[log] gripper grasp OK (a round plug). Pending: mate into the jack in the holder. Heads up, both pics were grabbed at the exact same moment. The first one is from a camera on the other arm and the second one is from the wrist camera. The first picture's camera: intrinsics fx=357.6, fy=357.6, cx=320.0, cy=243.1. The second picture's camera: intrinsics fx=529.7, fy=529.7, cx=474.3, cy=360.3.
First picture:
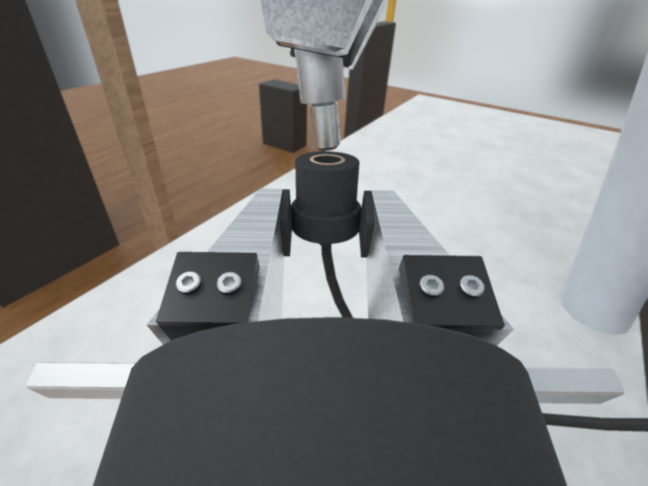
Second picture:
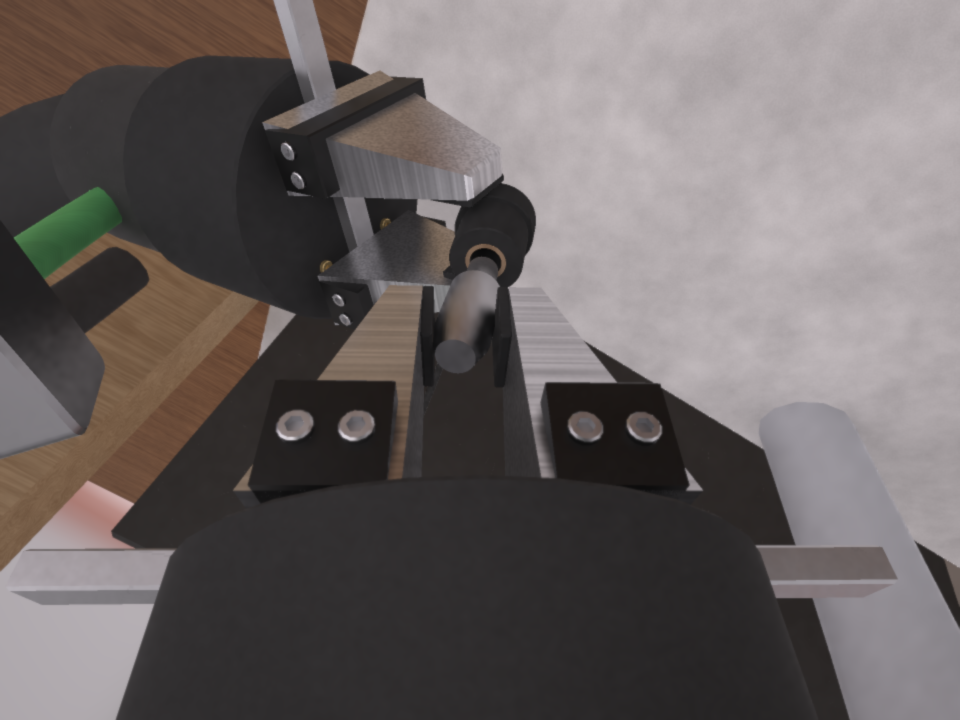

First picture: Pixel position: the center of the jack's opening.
(327, 159)
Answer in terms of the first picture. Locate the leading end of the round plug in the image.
(327, 148)
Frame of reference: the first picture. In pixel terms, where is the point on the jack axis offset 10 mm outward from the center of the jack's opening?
(328, 126)
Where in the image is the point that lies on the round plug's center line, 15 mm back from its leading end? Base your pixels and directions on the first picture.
(322, 96)
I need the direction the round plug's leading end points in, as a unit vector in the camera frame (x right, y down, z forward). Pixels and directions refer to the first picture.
[0.10, 0.88, 0.47]
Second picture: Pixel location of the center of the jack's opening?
(485, 262)
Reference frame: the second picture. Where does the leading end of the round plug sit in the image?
(483, 269)
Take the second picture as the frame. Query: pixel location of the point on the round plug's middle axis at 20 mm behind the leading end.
(471, 306)
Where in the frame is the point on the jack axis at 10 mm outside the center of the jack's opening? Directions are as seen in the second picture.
(479, 283)
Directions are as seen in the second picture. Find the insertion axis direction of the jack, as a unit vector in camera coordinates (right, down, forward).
[0.17, -0.67, 0.72]
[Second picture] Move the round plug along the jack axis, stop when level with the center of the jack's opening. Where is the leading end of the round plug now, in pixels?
(485, 262)
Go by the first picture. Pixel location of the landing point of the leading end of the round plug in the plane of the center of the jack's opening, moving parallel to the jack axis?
(327, 159)
